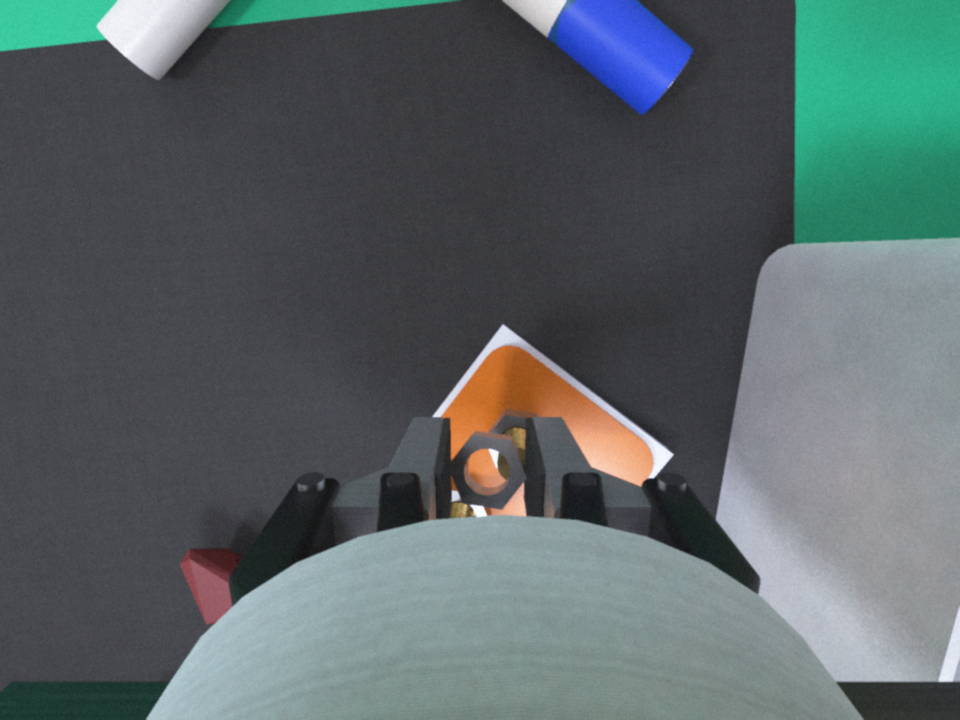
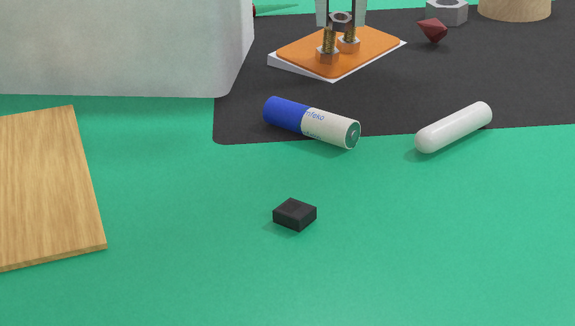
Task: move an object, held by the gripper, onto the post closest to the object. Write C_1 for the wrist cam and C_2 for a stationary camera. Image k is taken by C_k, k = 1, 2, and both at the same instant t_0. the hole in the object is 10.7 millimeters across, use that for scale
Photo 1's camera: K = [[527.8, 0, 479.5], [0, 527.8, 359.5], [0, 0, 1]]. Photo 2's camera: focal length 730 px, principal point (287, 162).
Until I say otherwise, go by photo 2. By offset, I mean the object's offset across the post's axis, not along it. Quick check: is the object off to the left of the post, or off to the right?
It's off to the right.
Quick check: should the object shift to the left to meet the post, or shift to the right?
It should shift to the left.
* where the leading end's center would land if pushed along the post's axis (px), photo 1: (490, 464)
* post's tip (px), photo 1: (516, 464)
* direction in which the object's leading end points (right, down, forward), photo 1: [0.10, 0.03, 0.99]
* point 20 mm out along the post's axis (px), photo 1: (514, 494)
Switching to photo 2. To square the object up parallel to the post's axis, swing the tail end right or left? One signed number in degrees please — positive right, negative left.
-1
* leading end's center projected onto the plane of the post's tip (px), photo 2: (338, 28)
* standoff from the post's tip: 1 mm
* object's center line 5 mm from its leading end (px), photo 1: (488, 469)
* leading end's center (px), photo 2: (339, 26)
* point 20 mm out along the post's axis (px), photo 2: (333, 2)
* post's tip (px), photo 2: (330, 27)
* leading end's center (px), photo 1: (489, 465)
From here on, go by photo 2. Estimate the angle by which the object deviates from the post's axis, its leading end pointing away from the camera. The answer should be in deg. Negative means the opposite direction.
8
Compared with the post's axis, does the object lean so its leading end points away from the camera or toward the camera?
away
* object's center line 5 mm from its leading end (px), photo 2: (340, 20)
